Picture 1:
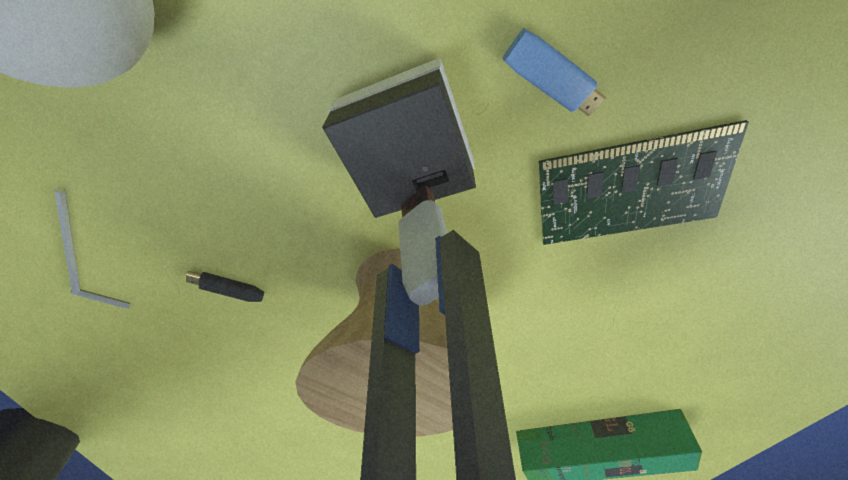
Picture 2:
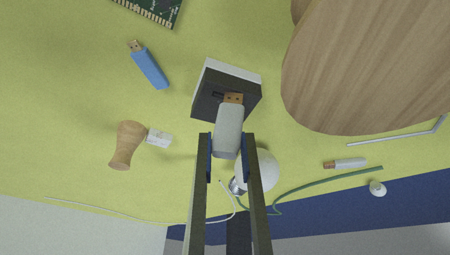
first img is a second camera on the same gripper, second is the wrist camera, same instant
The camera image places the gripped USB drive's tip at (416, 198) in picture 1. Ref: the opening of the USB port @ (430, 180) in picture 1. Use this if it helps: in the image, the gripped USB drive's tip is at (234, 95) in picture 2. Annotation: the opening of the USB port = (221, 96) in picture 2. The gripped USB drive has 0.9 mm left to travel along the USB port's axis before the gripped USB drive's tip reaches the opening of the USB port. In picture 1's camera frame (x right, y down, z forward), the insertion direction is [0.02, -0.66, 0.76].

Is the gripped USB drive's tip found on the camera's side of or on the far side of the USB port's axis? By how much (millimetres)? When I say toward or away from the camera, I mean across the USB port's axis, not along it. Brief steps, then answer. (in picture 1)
Picture 1: leading end at (416, 198), USB port at (430, 180)
Picture 2: leading end at (234, 95), USB port at (221, 96)
Let g be the gap along the axis, d the offset away from picture 1's camera, and s the offset to the right in picture 1
s ≈ -4.8 mm
In picture 1 it looks 6.4 mm out along the axis: 0.53 g + 0.85 d + 0.03 s = 6.4
In picture 2 it looks -1.0 mm out along the axis: 0.7 g - 0.54 d - 0.47 s = -1.0
Solving: g = 0.9 mm, d = 7.2 mm
Answer: Far side, 7.2 mm
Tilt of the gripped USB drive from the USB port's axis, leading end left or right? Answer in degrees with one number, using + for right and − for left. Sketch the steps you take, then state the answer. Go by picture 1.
Leading end at (416, 198)
30 mm back along its center line: (425, 251)
If it were straight, that would be at (413, 255)
The difference has a component of 11.5 px right
At about 3.3 px/mm, that's 11.5 / 3.3 = 3.5 mm
Its rear end leans asin(3.5 / 30) = 7° that way, so its leading end points left
Answer: -7
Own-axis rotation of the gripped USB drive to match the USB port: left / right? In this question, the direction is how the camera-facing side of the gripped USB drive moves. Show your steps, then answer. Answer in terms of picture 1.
Across its leading end, its midline runs from (404, 208) to (429, 188)
Matched to the USB port, that would run from (401, 204) to (432, 192)
So it's rolled about 20° left
Answer: Right
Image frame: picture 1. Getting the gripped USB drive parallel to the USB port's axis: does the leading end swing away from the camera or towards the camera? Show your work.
If it were straight, the gripped USB drive would be seen about 35° from end-on
It's seen about 32° from end-on
Its rear end leans 35 - 32 = 3° towards the camera, so its leading end points away from the camera
Answer: Towards
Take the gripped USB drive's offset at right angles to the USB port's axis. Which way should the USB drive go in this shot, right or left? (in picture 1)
It should go right.
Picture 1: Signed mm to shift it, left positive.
-4.8 mm
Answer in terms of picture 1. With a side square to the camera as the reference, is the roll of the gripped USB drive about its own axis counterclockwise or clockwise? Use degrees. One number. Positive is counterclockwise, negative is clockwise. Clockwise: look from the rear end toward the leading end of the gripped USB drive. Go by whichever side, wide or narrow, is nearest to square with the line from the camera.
34
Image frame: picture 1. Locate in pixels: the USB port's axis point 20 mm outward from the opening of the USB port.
(430, 215)
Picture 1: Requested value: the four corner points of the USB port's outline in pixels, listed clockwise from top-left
(411, 180), (445, 169), (449, 181), (416, 191)
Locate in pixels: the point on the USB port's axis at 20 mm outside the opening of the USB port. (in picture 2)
(220, 119)
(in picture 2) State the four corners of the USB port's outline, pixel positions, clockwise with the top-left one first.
(213, 90), (231, 96), (228, 101), (211, 96)
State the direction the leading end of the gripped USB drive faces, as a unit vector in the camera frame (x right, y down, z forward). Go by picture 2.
[0.14, -0.76, 0.63]
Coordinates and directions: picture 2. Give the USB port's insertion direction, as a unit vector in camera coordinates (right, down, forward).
[0.02, -0.80, 0.60]
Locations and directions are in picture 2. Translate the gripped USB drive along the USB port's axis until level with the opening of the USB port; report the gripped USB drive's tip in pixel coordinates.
(234, 94)
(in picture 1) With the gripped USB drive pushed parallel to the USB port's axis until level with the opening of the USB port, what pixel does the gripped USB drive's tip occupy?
(416, 197)
